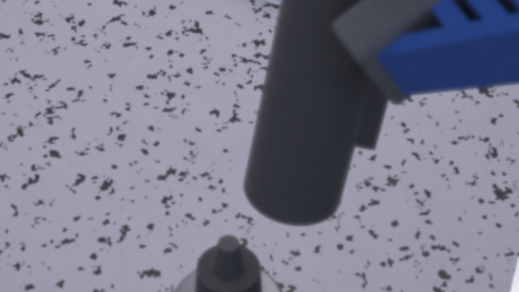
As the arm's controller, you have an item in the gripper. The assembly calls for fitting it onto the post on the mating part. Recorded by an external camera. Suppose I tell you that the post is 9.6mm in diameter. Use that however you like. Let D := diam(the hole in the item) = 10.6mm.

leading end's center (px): (291, 192)
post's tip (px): (228, 243)
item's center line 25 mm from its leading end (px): (328, 37)
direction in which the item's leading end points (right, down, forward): [-0.15, 0.72, 0.68]
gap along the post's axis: 12.6 mm
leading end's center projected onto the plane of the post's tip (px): (289, 255)
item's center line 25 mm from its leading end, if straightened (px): (298, 47)
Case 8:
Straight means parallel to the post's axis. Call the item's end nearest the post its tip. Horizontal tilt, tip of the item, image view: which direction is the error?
Left
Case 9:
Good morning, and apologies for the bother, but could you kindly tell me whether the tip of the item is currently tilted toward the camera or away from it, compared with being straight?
Toward
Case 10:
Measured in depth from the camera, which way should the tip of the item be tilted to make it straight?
Away from the camera
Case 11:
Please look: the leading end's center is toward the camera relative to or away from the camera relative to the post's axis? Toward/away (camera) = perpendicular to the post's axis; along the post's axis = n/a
toward
